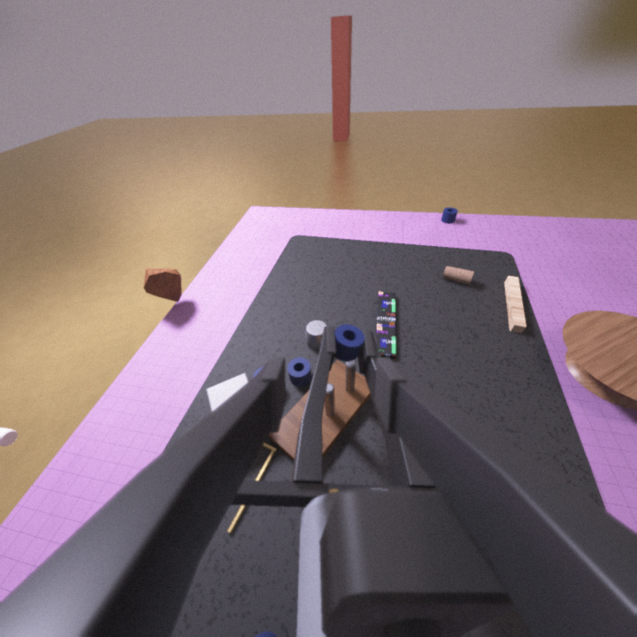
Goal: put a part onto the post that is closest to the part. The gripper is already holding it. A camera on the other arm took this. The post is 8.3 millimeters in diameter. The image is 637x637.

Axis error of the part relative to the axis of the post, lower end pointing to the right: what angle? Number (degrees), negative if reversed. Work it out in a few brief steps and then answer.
Lower end at [344, 350]
10 mm back along its center line: [347, 341]
If it were straight, that would be at [344, 342]
The difference has a component of 2.8 px to the right
At about 1.38 px/mm, that's 2.8 / 1.38 = 2.0 mm
Its upper end leans asin(2.0 / 10) = 12° that way, so its lower end points to the left
Answer: -12

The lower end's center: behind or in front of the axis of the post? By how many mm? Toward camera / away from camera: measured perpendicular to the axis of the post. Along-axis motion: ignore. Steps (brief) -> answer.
Lower end at [344, 350], post at [351, 362]
Gap along the axis ≈ 13.8 mm
Pushed straight on, it lands at [344, 361]
Its miss has a component of 0.9 px away from the viewer
Scale that way ≈ 1.05 px/mm
Offset = 0.9 / 1.05 = 0.9 mm
Answer: Behind, 0.9 mm

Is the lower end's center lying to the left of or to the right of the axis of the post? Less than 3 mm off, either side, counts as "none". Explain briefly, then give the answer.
Lower end at [344, 350], post at [351, 362]
Gap along the axis ≈ 13.8 mm
Pushed straight on, it lands at [344, 361]
Its miss has a component of 6.7 px to the left
Scale that way ≈ 1.28 px/mm
Offset = 6.7 / 1.28 = 5.2 mm
Answer: Left

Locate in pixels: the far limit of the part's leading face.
[344, 340]

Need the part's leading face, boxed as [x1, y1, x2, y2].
[330, 339, 358, 361]
